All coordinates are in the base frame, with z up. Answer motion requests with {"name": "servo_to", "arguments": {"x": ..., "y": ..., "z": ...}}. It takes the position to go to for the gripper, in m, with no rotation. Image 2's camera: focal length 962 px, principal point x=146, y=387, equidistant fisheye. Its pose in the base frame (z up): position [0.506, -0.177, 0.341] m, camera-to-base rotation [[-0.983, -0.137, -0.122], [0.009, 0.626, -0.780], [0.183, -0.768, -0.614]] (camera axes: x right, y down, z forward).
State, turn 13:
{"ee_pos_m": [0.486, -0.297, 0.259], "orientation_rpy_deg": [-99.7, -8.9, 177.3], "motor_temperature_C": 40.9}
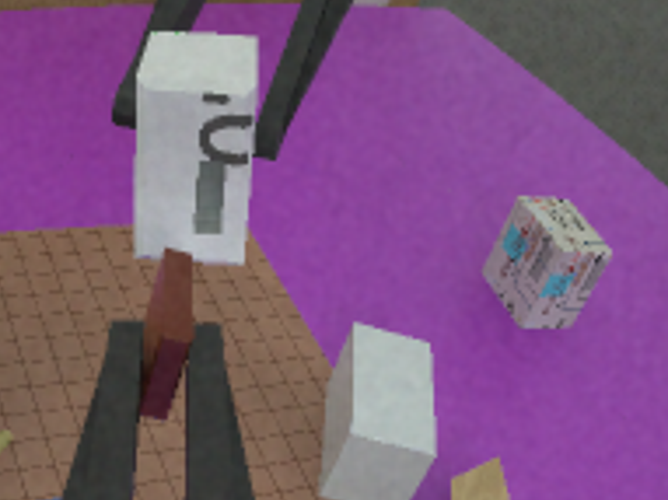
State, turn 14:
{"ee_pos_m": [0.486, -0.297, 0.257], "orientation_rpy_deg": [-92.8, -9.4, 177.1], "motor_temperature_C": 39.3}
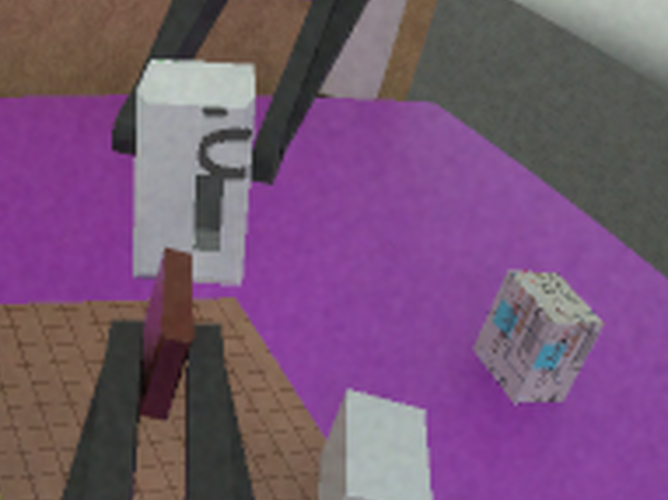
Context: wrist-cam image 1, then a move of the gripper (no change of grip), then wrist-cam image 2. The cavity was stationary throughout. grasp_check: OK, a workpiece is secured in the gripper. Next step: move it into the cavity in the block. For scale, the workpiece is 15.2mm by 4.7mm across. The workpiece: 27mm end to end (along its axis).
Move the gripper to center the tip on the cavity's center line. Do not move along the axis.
{"name": "servo_to", "arguments": {"x": 0.481, "y": -0.297, "z": 0.261}}
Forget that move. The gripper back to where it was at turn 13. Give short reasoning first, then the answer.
Now at [0.486, -0.297, 0.257]
Move by [0.000, 0.000, 0.002]
x: 0.486 + 0.000 = 0.486
y: -0.297 + 0.000 = -0.297
z: 0.257 + 0.002 = 0.259
Final answer: {"name": "servo_to", "arguments": {"x": 0.486, "y": -0.297, "z": 0.259}}
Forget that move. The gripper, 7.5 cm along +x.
{"name": "servo_to", "arguments": {"x": 0.561, "y": -0.297, "z": 0.257}}
